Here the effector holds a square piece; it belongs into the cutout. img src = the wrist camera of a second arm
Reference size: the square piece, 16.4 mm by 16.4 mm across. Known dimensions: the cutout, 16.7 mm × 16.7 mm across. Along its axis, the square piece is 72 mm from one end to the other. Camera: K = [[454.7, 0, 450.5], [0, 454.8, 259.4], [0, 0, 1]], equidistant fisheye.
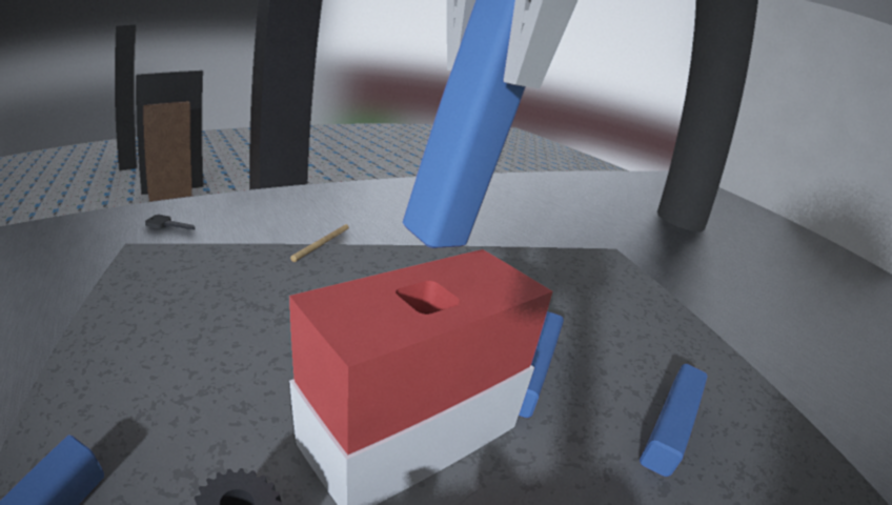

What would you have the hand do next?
Tilt the square piece's upper end 10 degrees to the left, pivoting on its tip. Shift the square piece 0.9 mm to the right and 2.1 mm nearer to the camera. Then push it straight in.
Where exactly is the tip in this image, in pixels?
[433, 235]
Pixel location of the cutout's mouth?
[427, 296]
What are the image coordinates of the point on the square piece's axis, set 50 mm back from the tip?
[489, 74]
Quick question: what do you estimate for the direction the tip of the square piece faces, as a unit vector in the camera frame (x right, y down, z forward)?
[-0.31, 0.85, 0.42]
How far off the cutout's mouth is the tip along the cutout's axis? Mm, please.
20.1 mm
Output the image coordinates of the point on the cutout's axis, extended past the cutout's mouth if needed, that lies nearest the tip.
[436, 238]
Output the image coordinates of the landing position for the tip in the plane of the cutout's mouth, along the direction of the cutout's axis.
[425, 292]
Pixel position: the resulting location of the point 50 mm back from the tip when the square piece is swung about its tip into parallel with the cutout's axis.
[458, 67]
